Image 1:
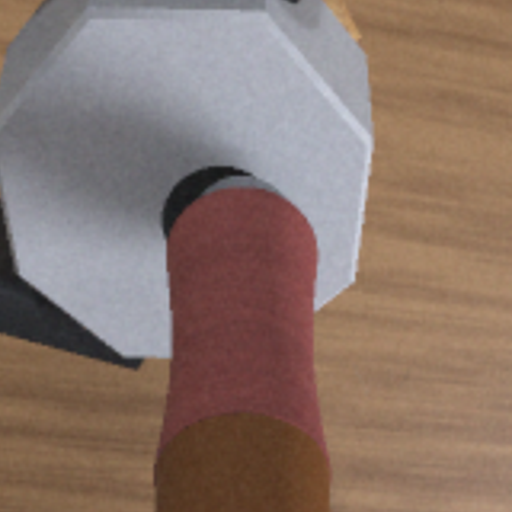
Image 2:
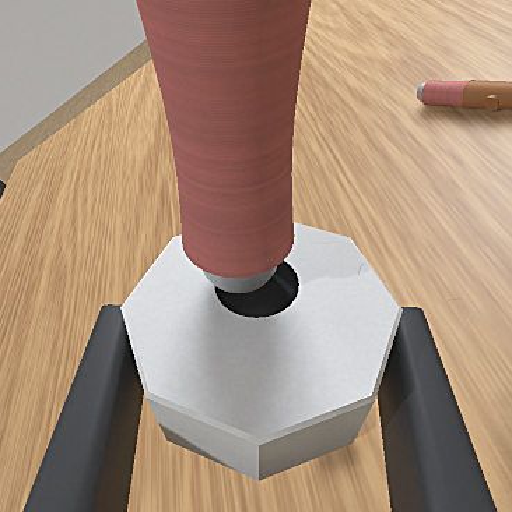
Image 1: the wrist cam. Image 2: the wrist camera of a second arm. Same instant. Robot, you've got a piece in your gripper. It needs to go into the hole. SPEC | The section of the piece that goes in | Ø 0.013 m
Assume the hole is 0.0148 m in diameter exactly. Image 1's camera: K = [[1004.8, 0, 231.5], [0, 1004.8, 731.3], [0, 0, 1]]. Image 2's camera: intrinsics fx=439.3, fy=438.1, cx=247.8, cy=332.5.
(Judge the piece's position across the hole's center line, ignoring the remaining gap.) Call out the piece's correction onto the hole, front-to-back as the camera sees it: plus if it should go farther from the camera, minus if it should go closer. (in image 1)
+2.2 mm

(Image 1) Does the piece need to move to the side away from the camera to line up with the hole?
Yes

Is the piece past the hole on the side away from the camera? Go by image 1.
No

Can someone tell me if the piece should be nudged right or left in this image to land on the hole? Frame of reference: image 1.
It should be nudged left.

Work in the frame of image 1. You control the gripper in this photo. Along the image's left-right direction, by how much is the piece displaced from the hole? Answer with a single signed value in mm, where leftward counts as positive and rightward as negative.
-2.4 mm
